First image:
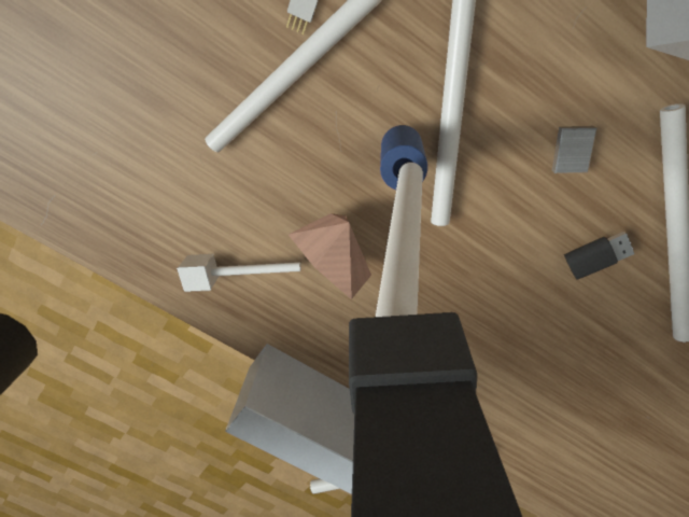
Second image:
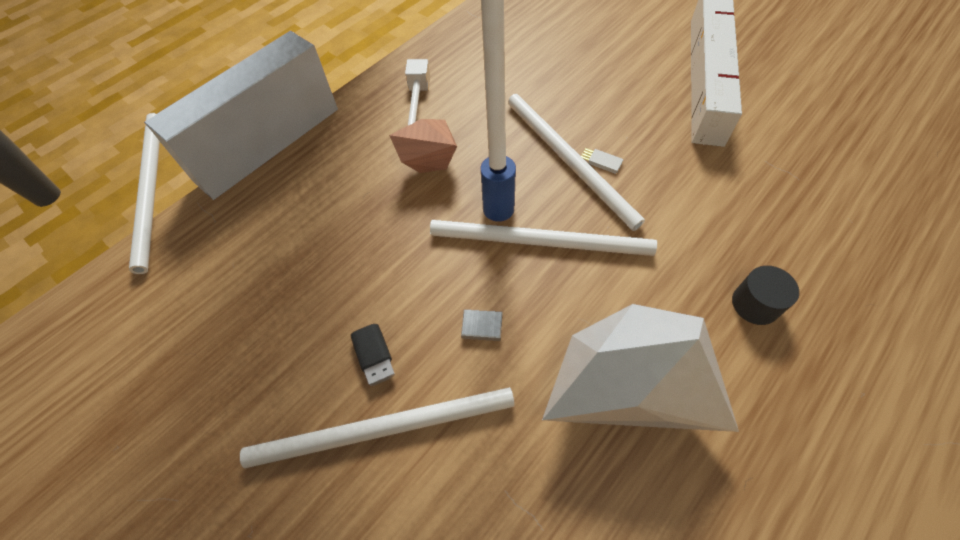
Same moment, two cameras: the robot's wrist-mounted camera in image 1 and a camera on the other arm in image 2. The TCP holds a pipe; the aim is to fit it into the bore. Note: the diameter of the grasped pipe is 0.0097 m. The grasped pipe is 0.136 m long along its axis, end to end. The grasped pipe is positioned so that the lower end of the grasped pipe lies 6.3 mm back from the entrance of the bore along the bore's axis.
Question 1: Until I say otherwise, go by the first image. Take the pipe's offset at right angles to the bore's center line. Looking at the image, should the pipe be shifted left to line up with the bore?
Yes
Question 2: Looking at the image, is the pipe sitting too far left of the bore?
No
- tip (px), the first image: (410, 173)
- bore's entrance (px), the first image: (404, 169)
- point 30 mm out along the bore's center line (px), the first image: (406, 193)
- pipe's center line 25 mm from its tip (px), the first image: (408, 195)
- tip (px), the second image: (497, 163)
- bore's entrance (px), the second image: (498, 167)
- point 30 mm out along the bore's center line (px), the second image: (497, 128)
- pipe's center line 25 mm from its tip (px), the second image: (496, 128)
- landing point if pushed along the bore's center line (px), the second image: (497, 171)
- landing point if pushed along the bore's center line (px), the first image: (410, 169)
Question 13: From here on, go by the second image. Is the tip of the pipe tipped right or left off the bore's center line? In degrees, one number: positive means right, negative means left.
+1
